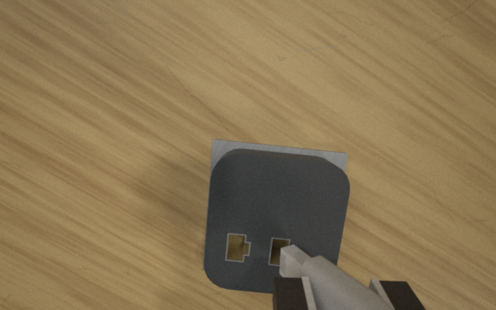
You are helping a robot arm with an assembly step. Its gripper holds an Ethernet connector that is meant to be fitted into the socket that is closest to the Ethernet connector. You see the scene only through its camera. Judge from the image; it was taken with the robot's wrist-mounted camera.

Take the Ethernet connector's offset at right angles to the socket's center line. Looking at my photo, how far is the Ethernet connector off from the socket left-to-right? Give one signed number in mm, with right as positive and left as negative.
+2.4 mm
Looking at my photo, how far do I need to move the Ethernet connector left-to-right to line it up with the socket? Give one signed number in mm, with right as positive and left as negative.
-2.4 mm
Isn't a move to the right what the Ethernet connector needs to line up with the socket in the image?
No
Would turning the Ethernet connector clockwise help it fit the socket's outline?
Yes.
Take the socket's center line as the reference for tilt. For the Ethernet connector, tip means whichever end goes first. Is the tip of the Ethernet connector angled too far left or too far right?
Too far left
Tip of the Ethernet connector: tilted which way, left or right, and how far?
29° to the left
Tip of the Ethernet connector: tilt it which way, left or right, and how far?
29° to the right
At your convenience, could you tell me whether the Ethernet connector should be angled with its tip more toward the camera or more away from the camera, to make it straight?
Away
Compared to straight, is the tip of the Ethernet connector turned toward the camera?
Yes
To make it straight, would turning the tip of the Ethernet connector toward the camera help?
No
